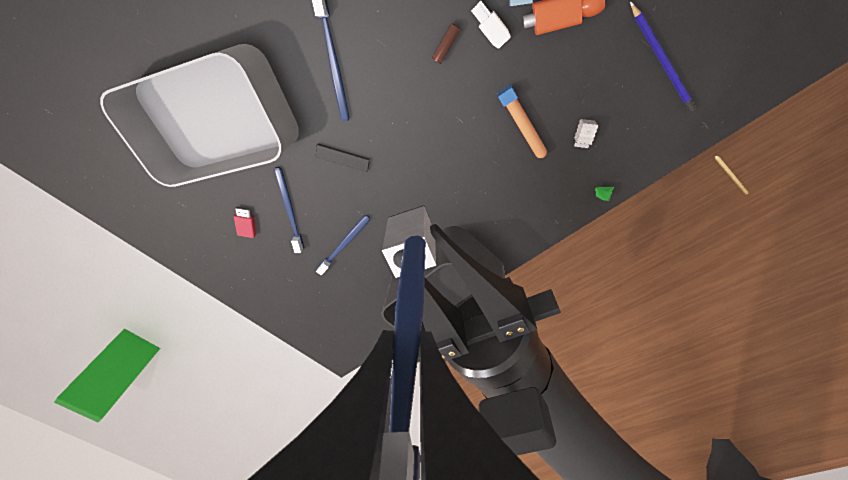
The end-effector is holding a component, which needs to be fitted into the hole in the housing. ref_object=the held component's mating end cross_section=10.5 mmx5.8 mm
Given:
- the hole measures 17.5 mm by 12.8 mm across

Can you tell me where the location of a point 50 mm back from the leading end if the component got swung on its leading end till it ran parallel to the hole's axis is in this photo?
x=412, y=306

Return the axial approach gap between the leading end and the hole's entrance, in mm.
4.3 mm

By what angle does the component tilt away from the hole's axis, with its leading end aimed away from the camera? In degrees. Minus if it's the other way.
0

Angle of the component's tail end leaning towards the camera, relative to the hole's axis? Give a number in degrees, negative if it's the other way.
0

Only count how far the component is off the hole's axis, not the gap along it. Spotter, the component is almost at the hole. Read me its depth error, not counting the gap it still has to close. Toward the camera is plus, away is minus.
+14.2 mm

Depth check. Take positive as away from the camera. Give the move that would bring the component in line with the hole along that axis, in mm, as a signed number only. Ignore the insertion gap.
+14.2

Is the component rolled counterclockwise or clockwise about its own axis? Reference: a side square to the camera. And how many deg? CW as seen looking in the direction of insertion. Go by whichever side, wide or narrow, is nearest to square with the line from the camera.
Counterclockwise, 11°

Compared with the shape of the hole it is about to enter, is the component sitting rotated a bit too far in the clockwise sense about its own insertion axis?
Yes

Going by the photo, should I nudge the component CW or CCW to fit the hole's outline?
Nudge it 14° CCW.

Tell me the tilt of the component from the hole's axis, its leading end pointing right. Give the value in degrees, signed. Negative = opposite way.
1

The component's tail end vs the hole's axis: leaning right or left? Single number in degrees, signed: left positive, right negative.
1

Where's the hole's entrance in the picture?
x=409, y=258

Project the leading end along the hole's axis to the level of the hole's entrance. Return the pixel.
x=415, y=234

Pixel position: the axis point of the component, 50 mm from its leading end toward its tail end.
x=409, y=305

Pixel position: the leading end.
x=415, y=238

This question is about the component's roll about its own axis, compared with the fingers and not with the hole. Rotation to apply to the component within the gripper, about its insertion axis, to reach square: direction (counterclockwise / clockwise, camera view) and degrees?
clockwise, 9°
